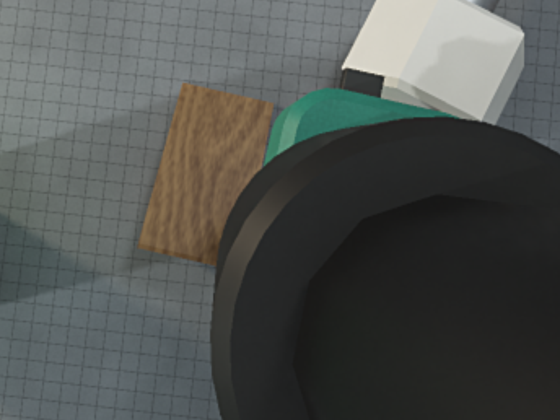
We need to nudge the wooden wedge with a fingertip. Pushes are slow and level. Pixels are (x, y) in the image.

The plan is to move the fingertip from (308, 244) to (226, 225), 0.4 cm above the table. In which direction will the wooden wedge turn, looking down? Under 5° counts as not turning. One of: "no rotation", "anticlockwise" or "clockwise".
clockwise
